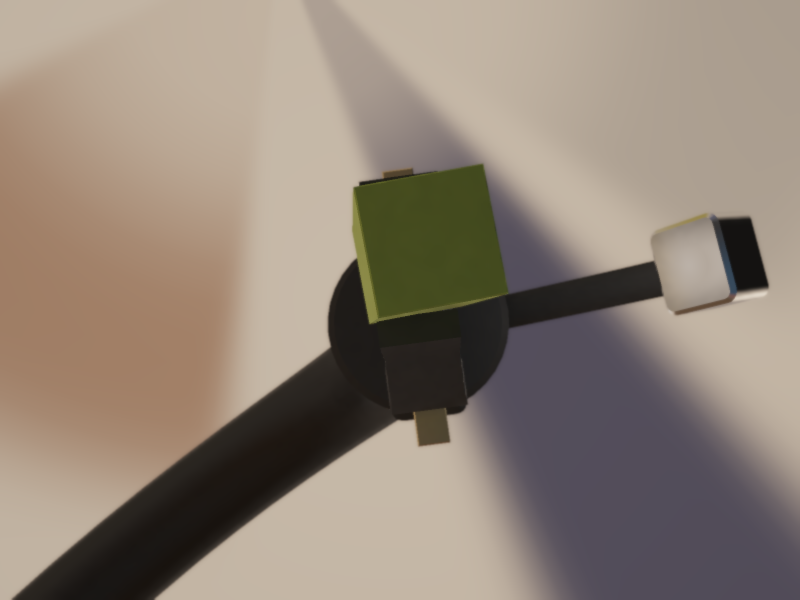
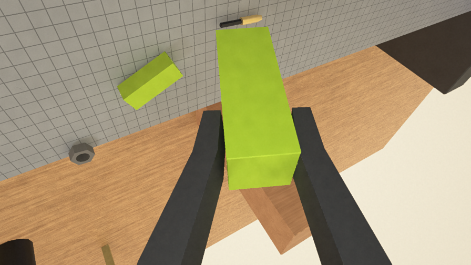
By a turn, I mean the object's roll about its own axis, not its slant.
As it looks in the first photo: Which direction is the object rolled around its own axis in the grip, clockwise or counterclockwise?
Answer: Counterclockwise
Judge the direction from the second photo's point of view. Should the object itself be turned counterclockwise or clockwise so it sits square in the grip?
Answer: Counterclockwise
